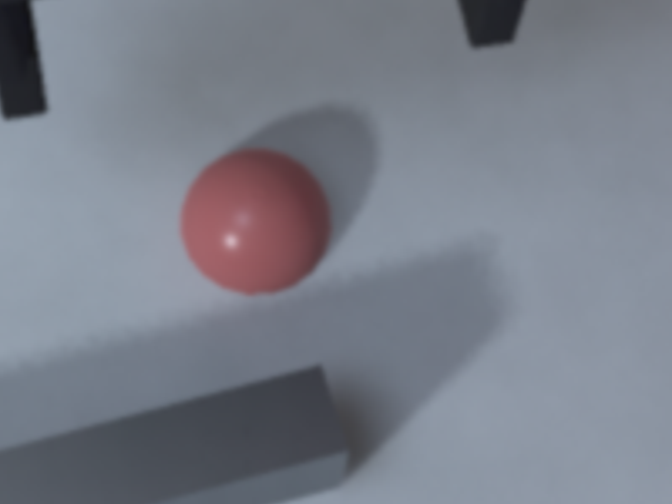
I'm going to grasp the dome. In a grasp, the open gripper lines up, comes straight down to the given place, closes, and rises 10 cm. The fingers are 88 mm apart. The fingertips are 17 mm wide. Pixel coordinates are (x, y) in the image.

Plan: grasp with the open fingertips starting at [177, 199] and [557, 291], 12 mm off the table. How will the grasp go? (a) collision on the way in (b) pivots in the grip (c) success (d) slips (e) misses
d
